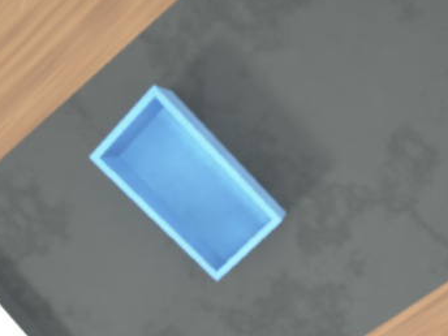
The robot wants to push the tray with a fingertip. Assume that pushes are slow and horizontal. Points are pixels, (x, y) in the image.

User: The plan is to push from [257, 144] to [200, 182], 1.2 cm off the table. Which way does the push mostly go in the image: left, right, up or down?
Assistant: left

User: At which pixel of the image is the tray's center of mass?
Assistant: [196, 186]

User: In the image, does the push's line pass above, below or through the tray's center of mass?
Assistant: Through it

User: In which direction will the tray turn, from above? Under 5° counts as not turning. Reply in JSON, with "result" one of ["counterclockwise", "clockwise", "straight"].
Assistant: {"result": "straight"}
